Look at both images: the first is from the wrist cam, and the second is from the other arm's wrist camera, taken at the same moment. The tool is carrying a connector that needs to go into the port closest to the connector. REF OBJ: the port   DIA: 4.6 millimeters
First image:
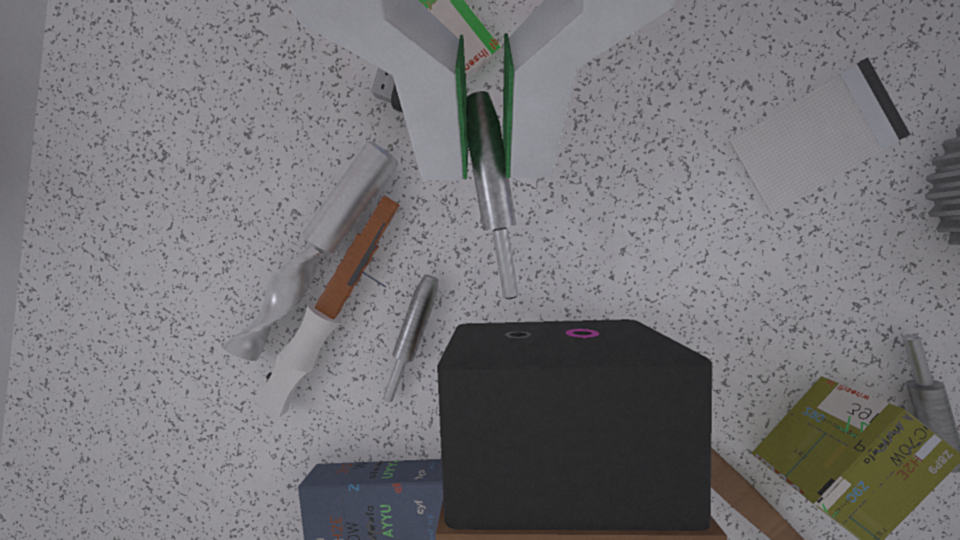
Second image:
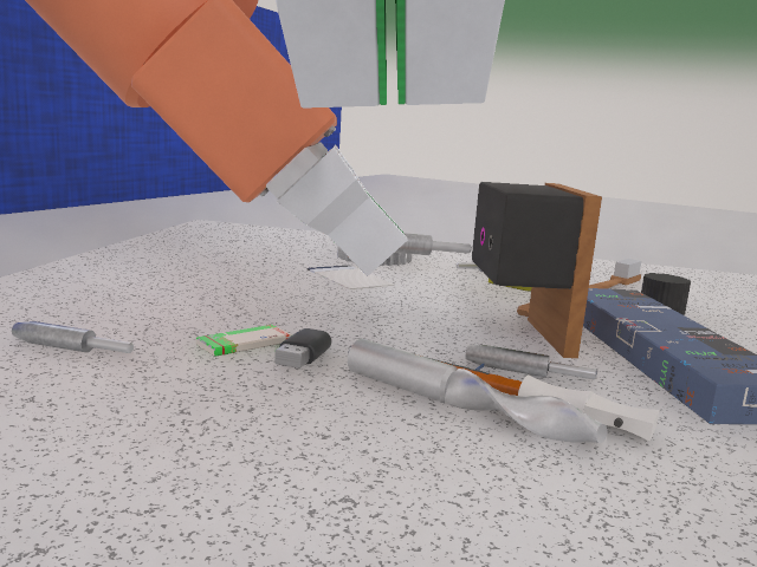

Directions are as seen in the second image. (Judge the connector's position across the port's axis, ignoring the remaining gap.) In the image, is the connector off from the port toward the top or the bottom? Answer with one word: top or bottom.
bottom
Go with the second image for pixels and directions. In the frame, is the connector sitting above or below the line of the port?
Below
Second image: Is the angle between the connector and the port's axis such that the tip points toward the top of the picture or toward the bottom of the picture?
down
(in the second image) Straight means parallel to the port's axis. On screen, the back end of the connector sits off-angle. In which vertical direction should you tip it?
Down
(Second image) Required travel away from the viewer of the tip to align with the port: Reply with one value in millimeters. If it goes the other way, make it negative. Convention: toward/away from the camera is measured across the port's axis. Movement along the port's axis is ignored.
1
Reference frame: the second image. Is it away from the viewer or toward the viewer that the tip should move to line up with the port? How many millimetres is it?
1 mm away
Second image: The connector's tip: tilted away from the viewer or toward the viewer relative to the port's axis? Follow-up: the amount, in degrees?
8° away
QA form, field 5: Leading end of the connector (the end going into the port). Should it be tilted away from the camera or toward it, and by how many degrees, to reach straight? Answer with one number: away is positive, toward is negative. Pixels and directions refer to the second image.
-8°
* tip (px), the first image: (511, 297)
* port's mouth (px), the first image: (518, 334)
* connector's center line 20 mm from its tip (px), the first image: (498, 219)
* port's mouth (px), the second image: (490, 242)
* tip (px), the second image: (470, 248)
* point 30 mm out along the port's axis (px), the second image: (420, 238)
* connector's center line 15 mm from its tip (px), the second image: (436, 246)
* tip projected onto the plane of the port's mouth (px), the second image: (490, 250)
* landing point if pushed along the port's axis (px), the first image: (512, 331)
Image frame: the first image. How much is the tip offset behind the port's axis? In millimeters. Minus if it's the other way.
3
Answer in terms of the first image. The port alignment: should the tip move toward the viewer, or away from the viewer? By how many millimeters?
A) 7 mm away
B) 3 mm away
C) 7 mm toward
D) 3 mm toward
D
